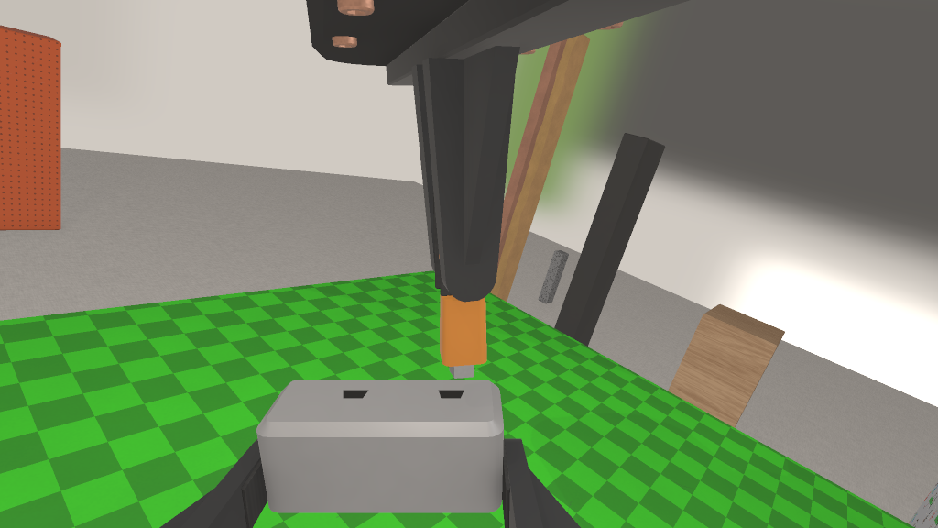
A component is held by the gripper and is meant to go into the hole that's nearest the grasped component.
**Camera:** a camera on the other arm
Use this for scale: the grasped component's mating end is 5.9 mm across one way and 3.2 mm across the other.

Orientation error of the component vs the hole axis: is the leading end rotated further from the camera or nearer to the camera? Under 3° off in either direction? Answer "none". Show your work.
If it were straight, the component would be seen about 59° from end-on
It's seen about 60° from end-on
Its back end leans 60 - 59 = 1° further from the camera, so its leading end points nearer to the camera
Answer: none
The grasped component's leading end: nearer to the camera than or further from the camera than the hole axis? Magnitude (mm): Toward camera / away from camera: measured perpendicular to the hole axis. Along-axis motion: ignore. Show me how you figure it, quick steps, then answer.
Leading end at (462, 374), hole at (451, 393)
Gap along the axis ≈ 6.5 mm
Pushed straight in, it lands at (463, 398)
Its miss has a component of 5.2 px nearer to the camera
Scale that way ≈ 2.39 px/mm
Offset = 5.2 / 2.39 = 2.2 mm
Answer: 2.2 mm nearer
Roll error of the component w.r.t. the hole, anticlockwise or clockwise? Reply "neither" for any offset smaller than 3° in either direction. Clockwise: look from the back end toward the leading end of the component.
anticlockwise
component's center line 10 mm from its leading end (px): (462, 334)
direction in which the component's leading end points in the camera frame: [0.00, 0.95, 0.30]
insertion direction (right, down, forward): [0.00, 0.95, 0.31]
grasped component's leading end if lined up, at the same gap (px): (450, 369)
